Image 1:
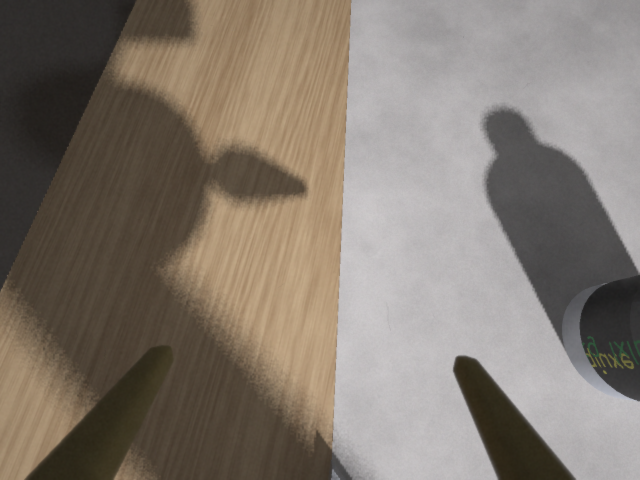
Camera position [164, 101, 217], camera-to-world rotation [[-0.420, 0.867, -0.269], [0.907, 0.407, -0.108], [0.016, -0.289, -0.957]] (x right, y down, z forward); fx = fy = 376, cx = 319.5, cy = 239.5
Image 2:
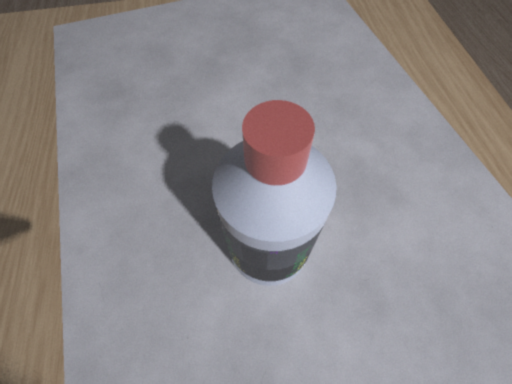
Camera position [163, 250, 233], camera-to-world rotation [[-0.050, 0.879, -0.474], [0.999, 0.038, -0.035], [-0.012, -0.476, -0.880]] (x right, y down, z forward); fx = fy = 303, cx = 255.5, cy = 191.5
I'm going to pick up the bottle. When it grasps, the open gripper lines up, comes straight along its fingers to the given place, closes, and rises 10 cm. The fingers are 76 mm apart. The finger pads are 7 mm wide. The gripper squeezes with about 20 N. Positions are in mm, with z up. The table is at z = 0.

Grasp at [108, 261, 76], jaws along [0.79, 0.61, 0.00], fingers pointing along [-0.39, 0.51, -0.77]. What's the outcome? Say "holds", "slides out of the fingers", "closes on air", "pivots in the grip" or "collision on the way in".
collision on the way in
